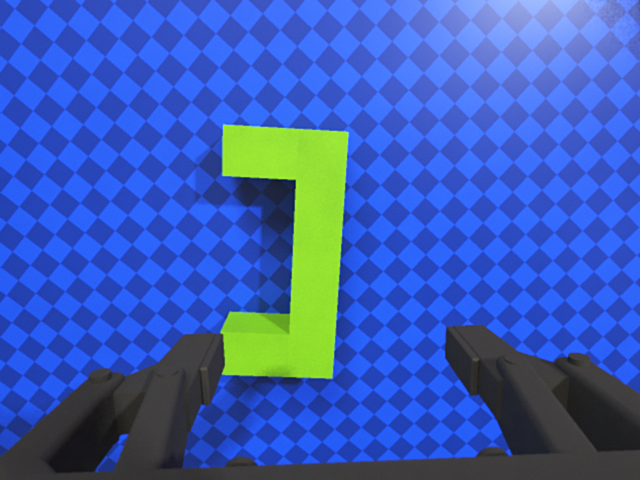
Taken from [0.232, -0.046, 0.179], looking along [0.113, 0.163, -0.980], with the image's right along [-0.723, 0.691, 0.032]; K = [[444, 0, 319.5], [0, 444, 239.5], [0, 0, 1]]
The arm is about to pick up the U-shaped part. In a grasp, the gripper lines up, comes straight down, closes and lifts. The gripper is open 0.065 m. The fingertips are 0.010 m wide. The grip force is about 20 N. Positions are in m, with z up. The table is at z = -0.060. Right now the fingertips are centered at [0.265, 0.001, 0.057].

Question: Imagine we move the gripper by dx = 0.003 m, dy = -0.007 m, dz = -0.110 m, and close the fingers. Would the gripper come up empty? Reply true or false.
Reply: false

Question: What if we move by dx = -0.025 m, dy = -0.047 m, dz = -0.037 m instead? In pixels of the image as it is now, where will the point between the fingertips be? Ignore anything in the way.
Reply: [289, 163]

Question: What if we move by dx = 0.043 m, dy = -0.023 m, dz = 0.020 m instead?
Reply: [156, 429]
